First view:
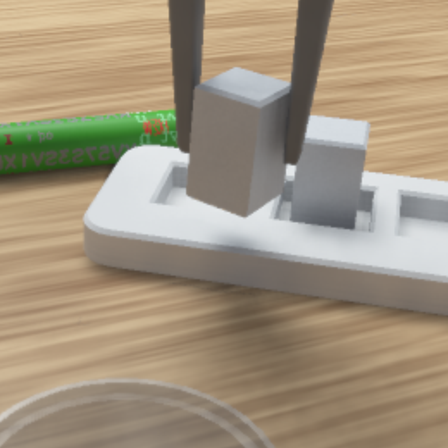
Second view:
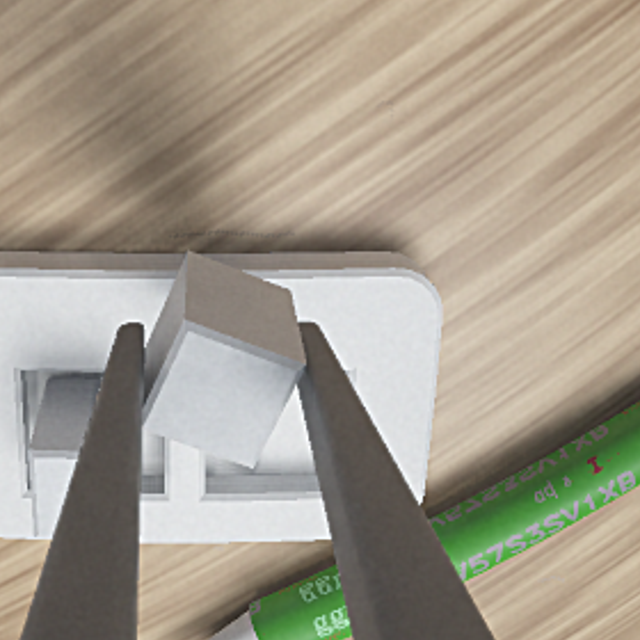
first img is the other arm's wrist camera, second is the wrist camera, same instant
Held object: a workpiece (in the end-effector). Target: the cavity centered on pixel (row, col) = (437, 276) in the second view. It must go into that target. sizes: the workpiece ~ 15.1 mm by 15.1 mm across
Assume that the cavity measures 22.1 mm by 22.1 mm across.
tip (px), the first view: (234, 197)
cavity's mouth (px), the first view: (208, 187)
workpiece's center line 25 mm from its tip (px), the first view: (247, 83)
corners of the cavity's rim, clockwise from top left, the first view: (173, 162), (260, 173), (246, 213), (153, 201)
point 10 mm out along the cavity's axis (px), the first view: (210, 148)
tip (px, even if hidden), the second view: (218, 315)
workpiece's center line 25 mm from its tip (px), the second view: (219, 399)
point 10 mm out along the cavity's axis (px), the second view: (282, 469)
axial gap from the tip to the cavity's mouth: 11 mm
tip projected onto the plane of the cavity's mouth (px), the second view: (214, 287)
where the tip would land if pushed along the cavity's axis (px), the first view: (231, 243)

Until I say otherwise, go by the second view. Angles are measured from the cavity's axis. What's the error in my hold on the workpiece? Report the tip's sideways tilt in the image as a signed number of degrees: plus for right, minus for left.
2°

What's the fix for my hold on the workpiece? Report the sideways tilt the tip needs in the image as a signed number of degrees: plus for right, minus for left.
-2°

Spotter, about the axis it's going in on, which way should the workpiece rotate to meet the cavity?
Counterclockwise

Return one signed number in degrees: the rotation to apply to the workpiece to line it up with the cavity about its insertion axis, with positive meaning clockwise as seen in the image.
-22

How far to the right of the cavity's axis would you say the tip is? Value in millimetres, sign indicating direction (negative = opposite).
-6

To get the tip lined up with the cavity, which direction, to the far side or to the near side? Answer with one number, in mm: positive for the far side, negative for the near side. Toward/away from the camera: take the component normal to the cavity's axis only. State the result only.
27

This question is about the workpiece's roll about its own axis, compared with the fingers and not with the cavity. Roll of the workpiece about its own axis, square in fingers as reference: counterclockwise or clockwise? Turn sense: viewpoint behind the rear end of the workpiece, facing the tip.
clockwise

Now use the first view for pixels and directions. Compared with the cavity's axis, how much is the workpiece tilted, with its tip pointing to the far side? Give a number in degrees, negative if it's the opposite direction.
-1
